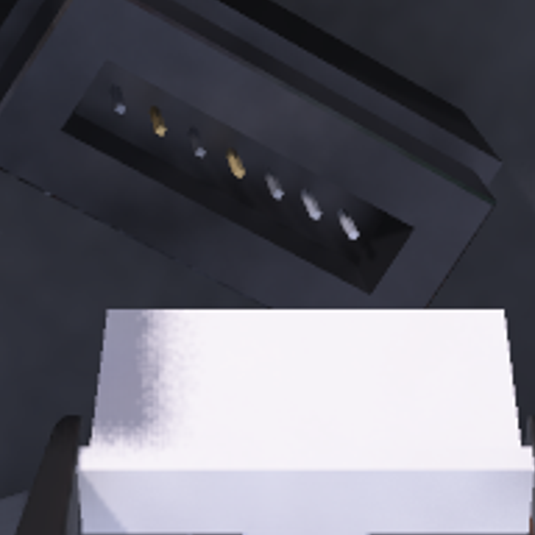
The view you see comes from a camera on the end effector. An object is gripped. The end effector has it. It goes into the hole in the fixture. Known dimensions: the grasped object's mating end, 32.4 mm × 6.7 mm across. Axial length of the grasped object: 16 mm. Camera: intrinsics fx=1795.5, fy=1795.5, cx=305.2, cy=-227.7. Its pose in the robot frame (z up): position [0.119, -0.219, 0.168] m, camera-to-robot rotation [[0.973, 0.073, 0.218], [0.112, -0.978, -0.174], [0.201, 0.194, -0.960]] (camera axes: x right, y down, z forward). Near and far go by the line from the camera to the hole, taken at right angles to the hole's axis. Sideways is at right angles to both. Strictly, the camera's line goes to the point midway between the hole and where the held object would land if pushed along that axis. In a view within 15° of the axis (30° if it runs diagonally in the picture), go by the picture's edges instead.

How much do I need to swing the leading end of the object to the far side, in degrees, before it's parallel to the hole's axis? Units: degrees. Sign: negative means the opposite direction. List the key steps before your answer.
Leading end at (305, 335)
10 mm back along its center line: (305, 434)
If it were straight, that would be at (331, 399)
The difference has a component of 26.4 px to the far side
At about 11.34 px/mm, that's 26.4 / 11.34 = 2.3 mm
Its rear end leans asin(2.3 / 10) = 13° that way, so its leading end points to the near side
Answer: 13

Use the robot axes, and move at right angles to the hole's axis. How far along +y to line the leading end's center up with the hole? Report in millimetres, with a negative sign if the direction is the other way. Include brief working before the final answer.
Move right ≈ 0.0 mm, along [0.89, 0.45, 0.00]
Move to the far side ≈ -8.8 mm, along [0.45, -0.89, 0.00]
y: 0.0 × 0.45 + -8.8 × -0.89 = 7.8 mm
Answer: 7.8

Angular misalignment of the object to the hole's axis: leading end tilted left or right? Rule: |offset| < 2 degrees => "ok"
right

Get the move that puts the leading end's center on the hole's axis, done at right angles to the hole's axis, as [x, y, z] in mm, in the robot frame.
[-4.0, 7.9, 0.0]

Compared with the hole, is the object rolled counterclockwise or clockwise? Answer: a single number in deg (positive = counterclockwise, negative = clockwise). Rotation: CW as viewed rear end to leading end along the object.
35

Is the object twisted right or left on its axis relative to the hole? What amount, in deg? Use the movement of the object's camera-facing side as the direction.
35 degrees left

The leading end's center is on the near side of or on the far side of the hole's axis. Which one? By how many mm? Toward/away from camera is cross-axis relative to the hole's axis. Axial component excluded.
8.8 mm to the far side

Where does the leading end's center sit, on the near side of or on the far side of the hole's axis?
far side

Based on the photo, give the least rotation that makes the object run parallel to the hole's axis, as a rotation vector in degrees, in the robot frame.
[-20, 9, 0]
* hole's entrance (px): (242, 180)
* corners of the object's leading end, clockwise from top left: (108, 306), (503, 306), (499, 363), (112, 363)
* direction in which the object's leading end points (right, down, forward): [0.00, -0.50, 0.87]
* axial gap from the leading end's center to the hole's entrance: 13.0 mm
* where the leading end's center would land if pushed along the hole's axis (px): (276, 264)
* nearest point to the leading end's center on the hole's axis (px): (269, 245)
